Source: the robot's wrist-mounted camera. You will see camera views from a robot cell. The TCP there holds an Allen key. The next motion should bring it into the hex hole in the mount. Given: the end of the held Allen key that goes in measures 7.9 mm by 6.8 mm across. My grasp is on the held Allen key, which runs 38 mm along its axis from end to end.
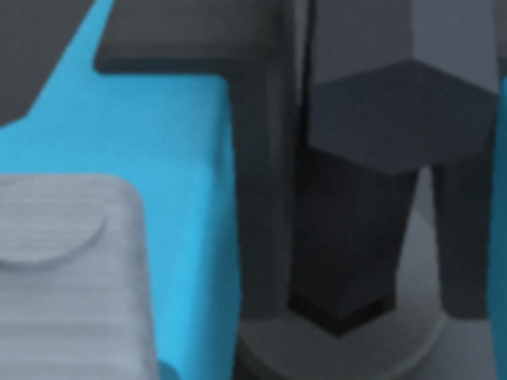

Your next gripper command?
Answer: It's lined up and straight, so slide it straight in.
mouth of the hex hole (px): (338, 274)
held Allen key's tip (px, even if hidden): (339, 263)
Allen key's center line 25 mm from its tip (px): (375, 23)
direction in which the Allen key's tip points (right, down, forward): [-0.09, 0.68, 0.73]
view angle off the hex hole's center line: 27.4°
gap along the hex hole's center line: 1.3 mm
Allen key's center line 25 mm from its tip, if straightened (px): (375, 23)
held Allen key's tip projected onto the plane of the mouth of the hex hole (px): (337, 273)
